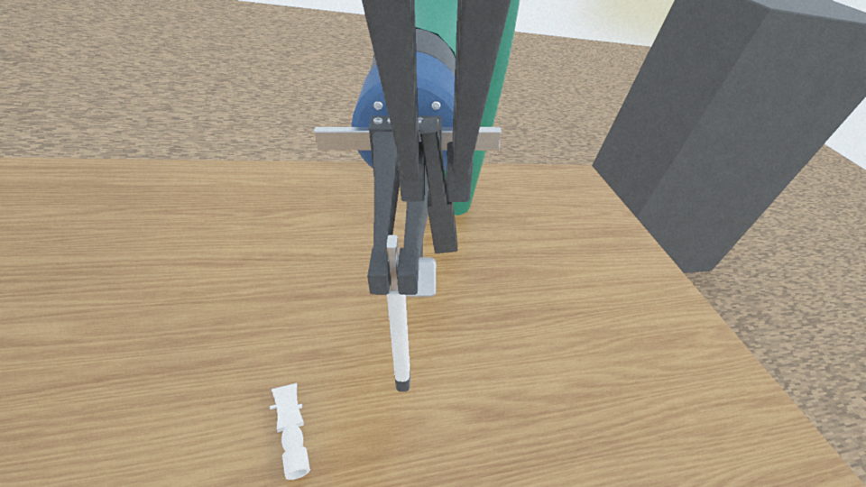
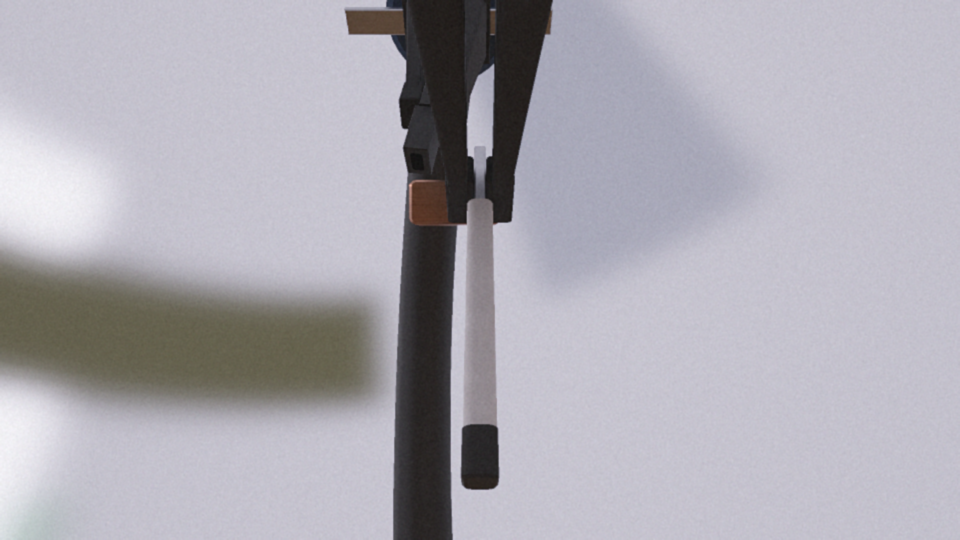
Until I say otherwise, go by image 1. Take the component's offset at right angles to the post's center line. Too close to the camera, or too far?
Too close.

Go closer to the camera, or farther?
Farther.

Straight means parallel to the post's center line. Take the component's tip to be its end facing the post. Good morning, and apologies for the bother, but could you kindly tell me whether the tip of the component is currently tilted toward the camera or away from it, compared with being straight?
Toward

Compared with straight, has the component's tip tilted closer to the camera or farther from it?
Closer to the camera.

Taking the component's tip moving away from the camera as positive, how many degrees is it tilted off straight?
-7°

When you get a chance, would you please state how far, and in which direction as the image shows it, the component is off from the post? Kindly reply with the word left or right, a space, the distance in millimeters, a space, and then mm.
right 20.7 mm

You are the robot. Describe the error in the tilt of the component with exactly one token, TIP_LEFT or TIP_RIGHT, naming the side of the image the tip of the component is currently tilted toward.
TIP_RIGHT

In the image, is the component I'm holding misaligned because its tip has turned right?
Yes
